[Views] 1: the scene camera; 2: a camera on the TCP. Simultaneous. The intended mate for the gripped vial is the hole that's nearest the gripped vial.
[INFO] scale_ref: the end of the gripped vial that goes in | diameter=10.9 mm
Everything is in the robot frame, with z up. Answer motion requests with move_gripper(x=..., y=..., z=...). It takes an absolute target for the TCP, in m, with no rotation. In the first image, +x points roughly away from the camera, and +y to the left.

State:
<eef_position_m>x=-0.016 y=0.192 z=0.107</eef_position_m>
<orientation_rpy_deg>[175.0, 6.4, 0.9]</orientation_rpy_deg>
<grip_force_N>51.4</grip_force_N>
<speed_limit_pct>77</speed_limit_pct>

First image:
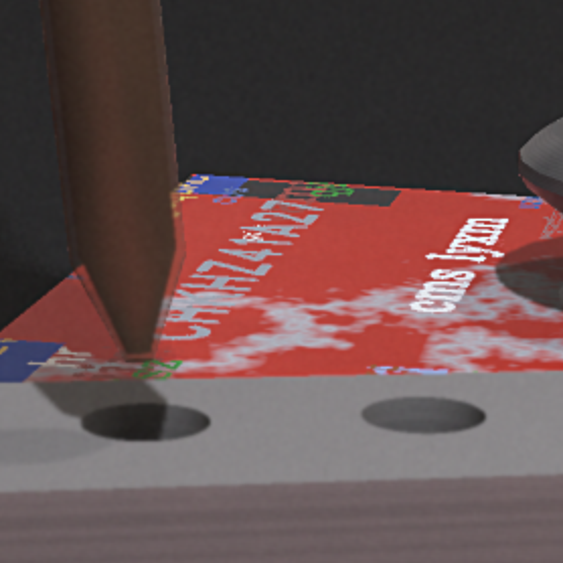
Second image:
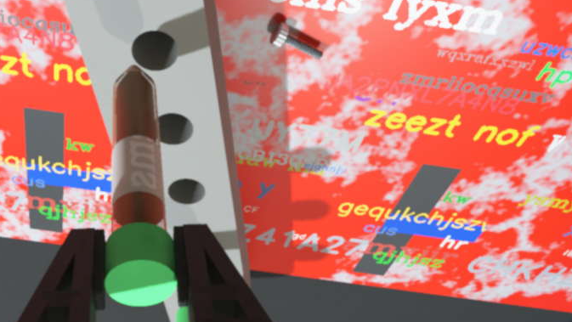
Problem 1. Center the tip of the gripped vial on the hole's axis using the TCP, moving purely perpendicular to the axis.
move_gripper(x=-0.011, y=0.192, z=0.107)
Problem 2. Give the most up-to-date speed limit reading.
77%
